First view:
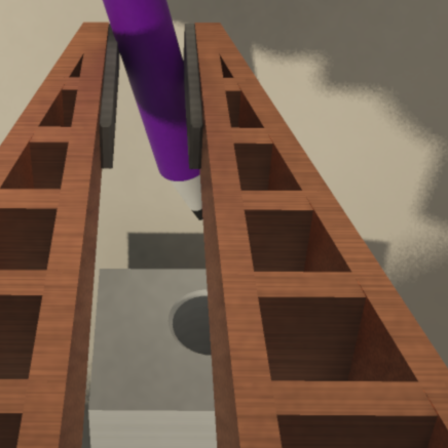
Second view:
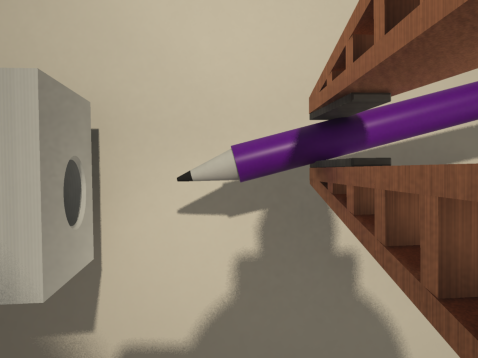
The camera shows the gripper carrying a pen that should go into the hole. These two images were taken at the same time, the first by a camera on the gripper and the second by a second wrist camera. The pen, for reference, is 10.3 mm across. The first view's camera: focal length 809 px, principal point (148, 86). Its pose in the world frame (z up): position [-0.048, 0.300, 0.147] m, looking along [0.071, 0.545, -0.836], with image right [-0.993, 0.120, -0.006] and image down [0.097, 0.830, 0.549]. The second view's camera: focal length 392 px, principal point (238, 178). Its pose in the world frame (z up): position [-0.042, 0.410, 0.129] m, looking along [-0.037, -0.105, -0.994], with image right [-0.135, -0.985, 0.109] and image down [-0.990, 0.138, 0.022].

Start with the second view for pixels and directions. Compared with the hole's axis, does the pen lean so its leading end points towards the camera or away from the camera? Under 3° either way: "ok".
away
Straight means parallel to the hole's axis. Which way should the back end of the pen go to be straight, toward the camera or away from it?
Away from the camera, by 5°.
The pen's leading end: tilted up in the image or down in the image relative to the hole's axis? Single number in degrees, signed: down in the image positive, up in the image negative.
14
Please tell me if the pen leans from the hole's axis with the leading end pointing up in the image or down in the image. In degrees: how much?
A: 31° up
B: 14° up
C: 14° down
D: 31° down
C
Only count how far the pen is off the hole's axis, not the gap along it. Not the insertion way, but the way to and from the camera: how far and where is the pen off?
5.9 mm too far from the camera
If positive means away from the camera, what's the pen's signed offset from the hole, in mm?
+5.9 mm
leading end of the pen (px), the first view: (200, 218)
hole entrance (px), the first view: (210, 321)
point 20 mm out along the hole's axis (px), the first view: (214, 255)
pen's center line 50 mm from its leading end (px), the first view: (141, 21)
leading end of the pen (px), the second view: (177, 179)
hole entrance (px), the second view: (75, 192)
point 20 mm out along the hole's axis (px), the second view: (158, 191)
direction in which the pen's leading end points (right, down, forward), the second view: [-0.97, 0.26, -0.03]
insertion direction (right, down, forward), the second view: [-0.99, 0.02, -0.11]
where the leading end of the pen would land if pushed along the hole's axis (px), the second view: (82, 181)
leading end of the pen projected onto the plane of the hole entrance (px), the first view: (196, 300)
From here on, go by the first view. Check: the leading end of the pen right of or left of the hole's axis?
left
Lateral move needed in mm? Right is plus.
3.3 mm
